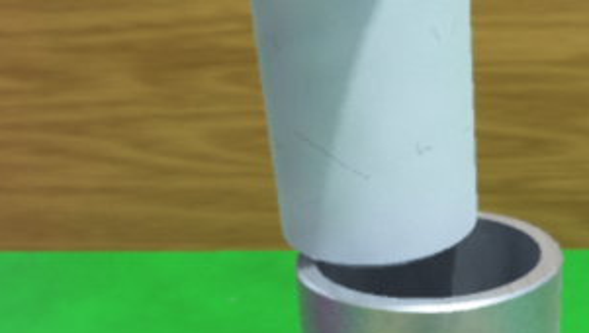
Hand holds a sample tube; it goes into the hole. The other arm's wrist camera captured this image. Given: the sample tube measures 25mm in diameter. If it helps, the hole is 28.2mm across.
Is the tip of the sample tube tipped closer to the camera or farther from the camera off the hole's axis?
Farther
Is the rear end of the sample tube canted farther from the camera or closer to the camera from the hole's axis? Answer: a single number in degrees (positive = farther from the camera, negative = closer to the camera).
-4.4
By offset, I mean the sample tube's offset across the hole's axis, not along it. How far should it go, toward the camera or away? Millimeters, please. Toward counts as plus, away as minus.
+7 mm
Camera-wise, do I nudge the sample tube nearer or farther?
nearer
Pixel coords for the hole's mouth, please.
[427, 253]
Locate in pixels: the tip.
[380, 227]
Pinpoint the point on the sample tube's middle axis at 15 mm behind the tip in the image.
[370, 113]
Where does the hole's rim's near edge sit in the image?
[431, 298]
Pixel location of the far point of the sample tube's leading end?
[379, 193]
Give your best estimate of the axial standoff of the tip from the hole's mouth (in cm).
0.1
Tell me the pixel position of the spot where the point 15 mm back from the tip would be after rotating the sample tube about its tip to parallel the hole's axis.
[374, 110]
